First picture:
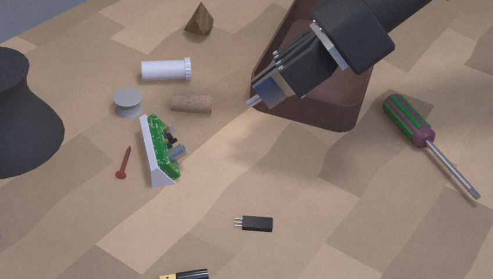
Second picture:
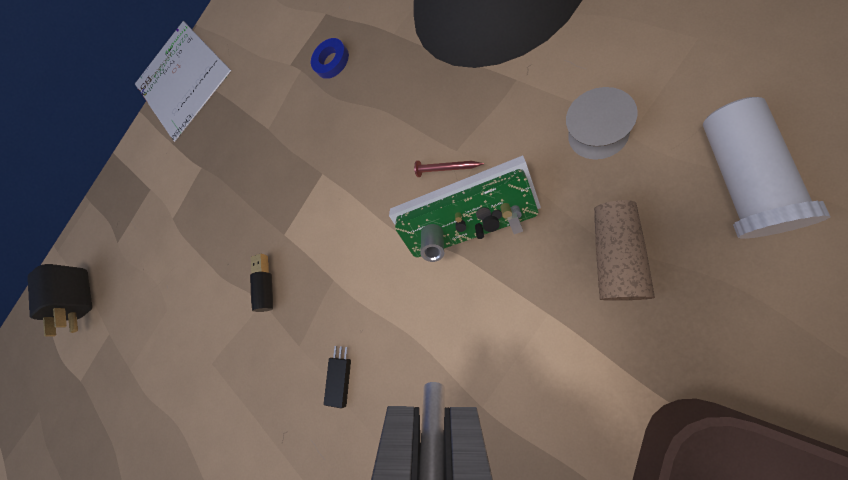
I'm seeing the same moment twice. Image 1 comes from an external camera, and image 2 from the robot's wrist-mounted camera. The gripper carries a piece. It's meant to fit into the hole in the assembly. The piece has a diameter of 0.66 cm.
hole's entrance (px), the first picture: x=184, y=148
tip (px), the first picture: x=248, y=104
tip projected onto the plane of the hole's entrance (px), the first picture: x=182, y=145
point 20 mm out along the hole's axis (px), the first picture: x=203, y=136
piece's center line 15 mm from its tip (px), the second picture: x=432, y=437
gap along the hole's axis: 66 mm
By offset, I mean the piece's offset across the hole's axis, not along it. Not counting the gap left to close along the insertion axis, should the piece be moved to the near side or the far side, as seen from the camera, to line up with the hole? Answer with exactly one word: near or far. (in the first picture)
far
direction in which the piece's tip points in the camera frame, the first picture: [-0.83, 0.52, 0.20]
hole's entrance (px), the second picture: x=432, y=253
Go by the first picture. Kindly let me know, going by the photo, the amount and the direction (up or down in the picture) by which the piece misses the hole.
Up, 3 mm
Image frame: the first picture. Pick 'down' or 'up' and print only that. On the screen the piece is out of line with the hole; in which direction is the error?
up
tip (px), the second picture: x=434, y=387
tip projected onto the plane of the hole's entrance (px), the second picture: x=432, y=248
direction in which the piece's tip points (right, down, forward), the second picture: [0.05, -0.63, 0.78]
